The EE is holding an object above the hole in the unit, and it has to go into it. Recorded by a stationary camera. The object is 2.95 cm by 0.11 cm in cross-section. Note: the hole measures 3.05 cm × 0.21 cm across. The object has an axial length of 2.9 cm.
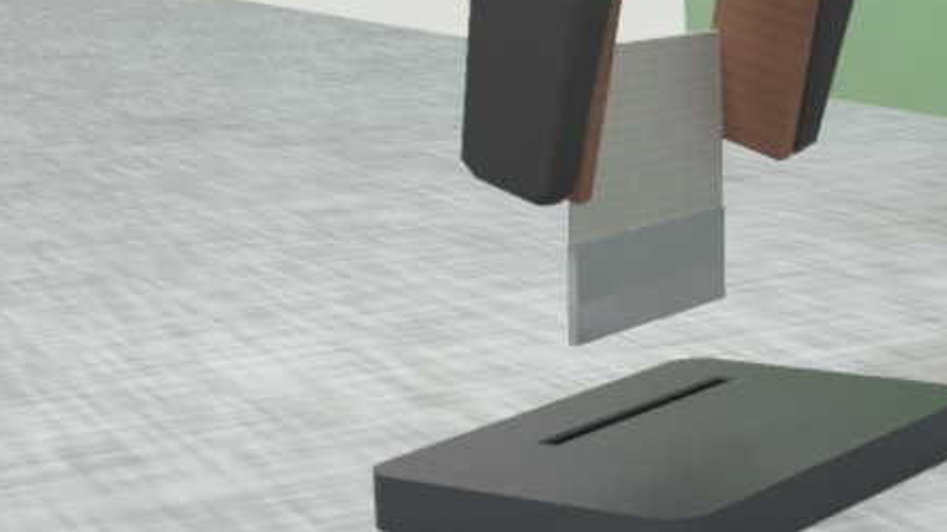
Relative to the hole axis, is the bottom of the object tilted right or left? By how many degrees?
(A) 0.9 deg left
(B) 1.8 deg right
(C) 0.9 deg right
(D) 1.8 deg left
D
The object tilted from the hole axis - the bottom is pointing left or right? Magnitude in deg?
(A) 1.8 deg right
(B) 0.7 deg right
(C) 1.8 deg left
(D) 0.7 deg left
C
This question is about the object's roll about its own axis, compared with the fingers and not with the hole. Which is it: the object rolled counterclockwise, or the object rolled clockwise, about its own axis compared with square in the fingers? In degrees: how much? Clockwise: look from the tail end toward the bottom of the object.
10.9 deg counterclockwise
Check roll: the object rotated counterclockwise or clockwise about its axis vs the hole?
Counterclockwise
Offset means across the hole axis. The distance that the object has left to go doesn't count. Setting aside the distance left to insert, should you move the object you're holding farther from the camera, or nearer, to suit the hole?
Nearer
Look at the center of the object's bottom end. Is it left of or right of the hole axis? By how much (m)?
0.0014 m right
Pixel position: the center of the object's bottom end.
(650, 320)
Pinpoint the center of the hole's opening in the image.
(641, 408)
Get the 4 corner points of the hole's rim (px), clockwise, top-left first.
(538, 442), (718, 376), (734, 378), (555, 445)
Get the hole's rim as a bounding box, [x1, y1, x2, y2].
[538, 376, 734, 445]
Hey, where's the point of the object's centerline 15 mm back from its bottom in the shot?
(649, 174)
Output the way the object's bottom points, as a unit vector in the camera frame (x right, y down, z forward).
[0.01, 1.00, 0.09]
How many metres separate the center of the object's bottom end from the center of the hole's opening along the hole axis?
0.0087 m
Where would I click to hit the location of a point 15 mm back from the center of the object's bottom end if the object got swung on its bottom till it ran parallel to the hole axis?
(644, 174)
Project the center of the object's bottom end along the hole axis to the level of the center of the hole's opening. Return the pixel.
(654, 403)
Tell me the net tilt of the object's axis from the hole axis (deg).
2.1
